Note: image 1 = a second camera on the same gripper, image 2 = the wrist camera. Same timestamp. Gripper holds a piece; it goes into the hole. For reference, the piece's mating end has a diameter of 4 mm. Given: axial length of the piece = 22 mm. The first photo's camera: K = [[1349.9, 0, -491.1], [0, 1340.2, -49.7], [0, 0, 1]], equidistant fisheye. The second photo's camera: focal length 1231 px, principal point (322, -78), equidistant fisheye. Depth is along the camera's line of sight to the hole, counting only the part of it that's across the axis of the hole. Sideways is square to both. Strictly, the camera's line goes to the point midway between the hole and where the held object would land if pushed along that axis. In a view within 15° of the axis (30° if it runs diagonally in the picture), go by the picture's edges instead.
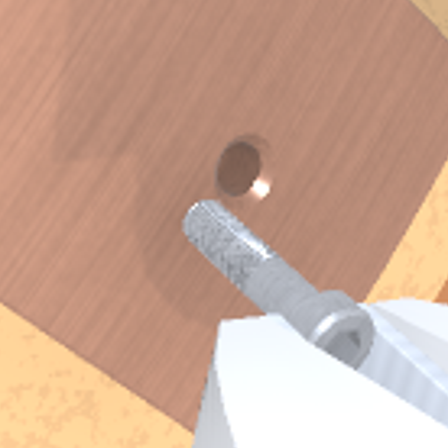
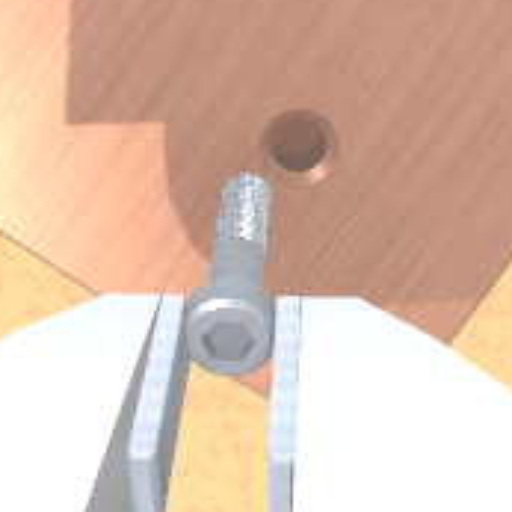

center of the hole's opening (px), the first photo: (245, 171)
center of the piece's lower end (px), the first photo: (202, 220)
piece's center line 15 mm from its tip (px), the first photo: (291, 302)
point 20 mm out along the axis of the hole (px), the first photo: (397, 229)
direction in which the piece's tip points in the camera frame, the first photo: [0.00, -0.23, 0.97]
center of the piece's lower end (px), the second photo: (247, 193)
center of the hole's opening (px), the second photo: (299, 147)
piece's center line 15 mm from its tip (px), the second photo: (235, 285)
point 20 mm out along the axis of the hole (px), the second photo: (318, 222)
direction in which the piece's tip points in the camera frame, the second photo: [0.00, -0.23, 0.97]
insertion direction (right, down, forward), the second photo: [-0.08, -0.07, 0.99]
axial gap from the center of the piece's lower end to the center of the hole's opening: 0.5 mm
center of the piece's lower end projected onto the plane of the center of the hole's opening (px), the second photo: (247, 191)
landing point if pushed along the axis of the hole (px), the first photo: (199, 218)
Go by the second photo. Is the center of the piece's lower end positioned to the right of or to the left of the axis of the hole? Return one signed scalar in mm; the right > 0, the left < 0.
-4.8
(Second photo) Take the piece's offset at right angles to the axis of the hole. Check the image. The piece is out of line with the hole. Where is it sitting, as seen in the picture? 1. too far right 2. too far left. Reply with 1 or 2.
2
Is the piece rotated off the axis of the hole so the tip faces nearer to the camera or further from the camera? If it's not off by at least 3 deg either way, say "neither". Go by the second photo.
nearer
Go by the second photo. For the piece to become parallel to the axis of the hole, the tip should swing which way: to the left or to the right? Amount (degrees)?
left, 6 deg
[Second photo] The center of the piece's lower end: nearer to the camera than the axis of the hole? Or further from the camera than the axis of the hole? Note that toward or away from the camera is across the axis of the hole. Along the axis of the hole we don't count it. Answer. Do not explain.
further
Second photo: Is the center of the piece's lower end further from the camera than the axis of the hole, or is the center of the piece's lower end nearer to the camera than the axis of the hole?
further
